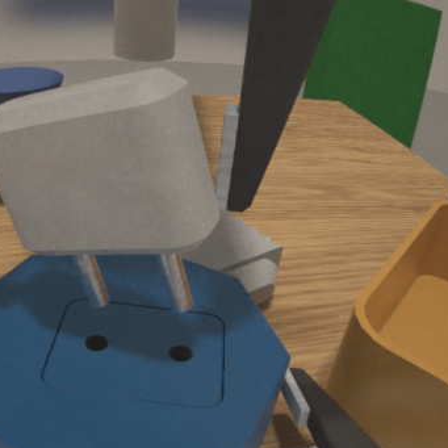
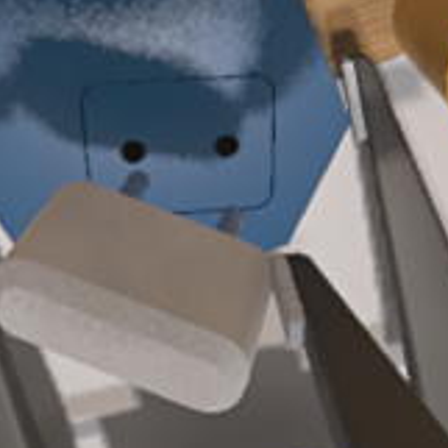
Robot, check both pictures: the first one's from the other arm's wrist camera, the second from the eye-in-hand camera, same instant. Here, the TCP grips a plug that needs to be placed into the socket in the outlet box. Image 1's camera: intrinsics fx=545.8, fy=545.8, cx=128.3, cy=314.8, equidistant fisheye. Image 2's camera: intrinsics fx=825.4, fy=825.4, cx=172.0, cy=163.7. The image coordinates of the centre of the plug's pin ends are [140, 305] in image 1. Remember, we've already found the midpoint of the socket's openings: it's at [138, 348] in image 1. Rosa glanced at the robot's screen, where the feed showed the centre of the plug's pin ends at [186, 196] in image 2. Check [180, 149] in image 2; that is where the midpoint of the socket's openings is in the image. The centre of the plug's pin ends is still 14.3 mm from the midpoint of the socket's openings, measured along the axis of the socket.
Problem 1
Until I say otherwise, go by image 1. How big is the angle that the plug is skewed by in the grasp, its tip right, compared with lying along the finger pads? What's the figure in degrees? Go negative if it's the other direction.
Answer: 19

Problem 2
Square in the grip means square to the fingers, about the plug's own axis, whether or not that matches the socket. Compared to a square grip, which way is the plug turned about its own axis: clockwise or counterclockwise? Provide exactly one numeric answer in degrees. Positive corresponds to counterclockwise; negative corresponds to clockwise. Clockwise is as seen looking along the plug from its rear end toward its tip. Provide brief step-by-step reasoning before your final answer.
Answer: Across its tip, its midline runs from [92, 303] to [192, 308]
Square in the fingers, that would run from [87, 312] to [196, 298]
So it's rolled about 16° clockwise
Answer: -16

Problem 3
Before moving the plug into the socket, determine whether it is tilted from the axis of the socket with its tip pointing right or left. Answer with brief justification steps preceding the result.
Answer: Tip at [140, 305]
30 mm back along its center line: [94, 170]
If it were straight, that would be at [148, 169]
The difference has a component of 54.1 px left
At about 5.74 px/mm, that's 54.1 / 5.74 = 9.4 mm
Its rear end leans asin(9.4 / 30) = 18° that way, so its tip points right
Answer: right

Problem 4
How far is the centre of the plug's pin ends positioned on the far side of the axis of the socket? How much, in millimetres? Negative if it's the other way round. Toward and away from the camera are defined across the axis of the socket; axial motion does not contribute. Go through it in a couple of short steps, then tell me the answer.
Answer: Image 1: tip at [140, 305], socket at [138, 348]
Image 2: tip at [186, 196], socket at [180, 149]
Let g be the gap along the axis, d the offset away from image 1's camera, and s the offset to the right in image 1
s ≈ -0.2 mm
In image 1 it looks 8.6 mm out along the axis: 0.73 g + 0.68 d = 8.6
In image 2 it looks 9.1 mm out along the axis: 0.47 g - 0.88 d + 0.01 s = 9.1
Solving: g = 14.3 mm, d = -2.7 mm
Answer: -2.7

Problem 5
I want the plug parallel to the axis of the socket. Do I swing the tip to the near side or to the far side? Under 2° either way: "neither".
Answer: far side

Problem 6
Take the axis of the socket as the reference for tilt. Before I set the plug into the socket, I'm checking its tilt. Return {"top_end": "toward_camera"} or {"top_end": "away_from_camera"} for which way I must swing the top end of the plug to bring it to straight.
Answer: {"top_end": "toward_camera"}

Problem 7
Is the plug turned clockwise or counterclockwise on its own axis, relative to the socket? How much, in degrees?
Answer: clockwise, 17°

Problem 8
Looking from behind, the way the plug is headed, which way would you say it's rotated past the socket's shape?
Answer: Clockwise.

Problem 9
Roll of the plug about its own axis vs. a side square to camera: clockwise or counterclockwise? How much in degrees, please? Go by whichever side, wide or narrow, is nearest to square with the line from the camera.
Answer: clockwise, 35°
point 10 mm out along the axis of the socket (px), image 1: [140, 313]
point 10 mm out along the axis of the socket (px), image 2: [183, 173]
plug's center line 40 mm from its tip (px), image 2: [119, 326]
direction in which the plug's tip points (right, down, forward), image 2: [0.26, -0.45, 0.86]
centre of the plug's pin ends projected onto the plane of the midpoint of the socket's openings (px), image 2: [180, 161]
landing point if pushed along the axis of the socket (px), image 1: [137, 356]

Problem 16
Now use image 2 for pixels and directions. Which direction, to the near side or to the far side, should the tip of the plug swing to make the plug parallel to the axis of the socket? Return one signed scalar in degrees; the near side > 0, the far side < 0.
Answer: 4

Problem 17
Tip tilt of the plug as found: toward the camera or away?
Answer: As found, the tip is tilted 4° away from the camera.
